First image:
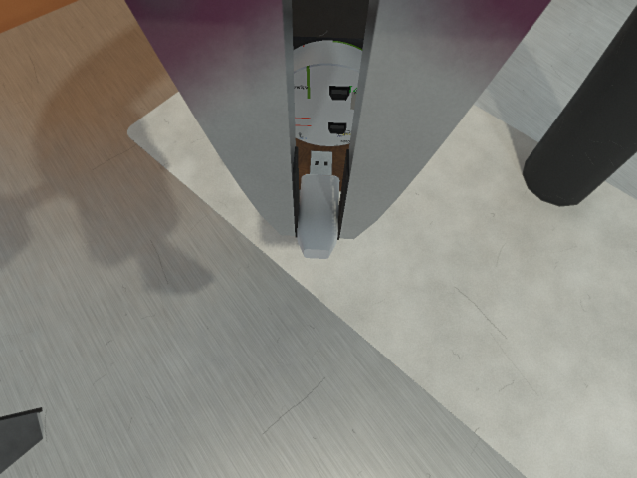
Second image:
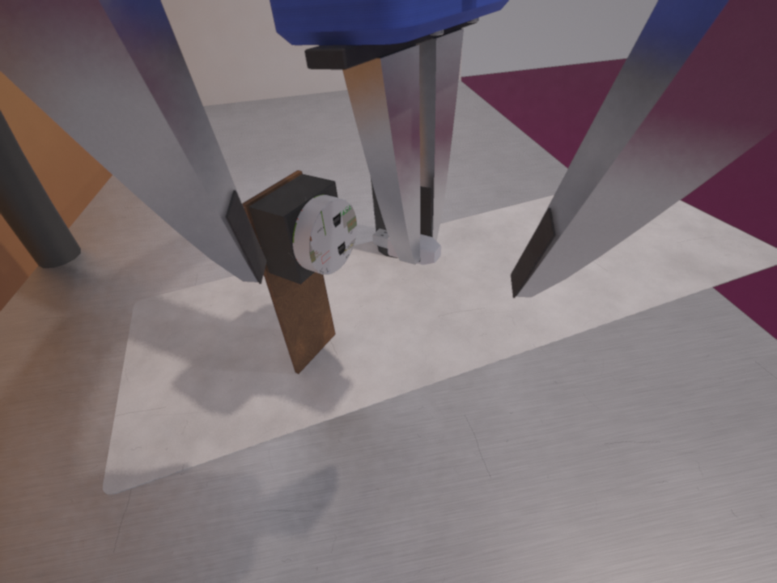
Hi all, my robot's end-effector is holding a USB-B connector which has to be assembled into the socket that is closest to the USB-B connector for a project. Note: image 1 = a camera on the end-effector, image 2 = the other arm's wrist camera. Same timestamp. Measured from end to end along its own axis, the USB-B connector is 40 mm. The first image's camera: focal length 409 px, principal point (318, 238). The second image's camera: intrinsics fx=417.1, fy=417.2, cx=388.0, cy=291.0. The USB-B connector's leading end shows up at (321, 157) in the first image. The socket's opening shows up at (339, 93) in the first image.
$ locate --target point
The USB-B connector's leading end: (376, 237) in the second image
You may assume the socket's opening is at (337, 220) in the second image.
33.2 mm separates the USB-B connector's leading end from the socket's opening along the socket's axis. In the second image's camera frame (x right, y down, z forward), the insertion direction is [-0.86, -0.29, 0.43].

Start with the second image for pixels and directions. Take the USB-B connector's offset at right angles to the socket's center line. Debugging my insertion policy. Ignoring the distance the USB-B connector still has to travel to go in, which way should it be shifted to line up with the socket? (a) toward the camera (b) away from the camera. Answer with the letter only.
b
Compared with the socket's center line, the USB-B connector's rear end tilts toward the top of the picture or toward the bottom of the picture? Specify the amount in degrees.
0 deg
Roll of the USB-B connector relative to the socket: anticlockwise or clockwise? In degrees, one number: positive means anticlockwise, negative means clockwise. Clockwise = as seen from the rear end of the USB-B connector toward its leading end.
-2
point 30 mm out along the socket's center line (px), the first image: (337, 151)
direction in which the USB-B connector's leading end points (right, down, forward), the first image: [0.05, -0.90, 0.43]
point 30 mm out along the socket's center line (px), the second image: (376, 231)
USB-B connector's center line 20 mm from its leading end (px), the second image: (405, 245)
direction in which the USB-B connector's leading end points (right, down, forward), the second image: [-0.86, -0.29, 0.43]
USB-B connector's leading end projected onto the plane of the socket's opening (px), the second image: (331, 224)
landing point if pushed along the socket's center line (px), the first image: (325, 92)
